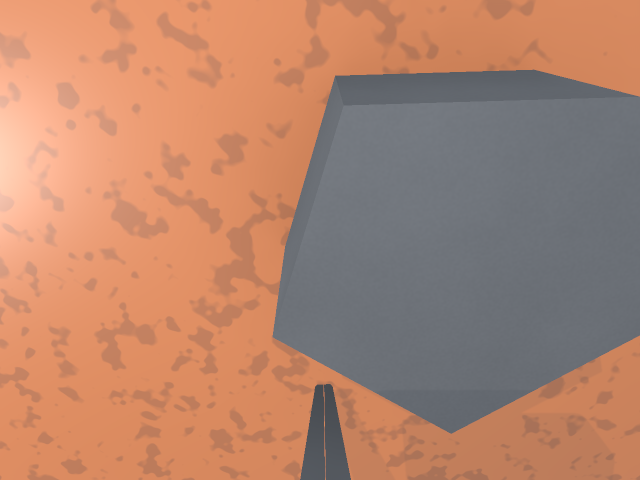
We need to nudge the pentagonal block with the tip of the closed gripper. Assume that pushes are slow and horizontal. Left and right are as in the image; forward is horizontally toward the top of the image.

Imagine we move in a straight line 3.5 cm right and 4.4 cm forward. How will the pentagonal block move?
It slides, and turns counterclockwise by about 25° (seen from above).
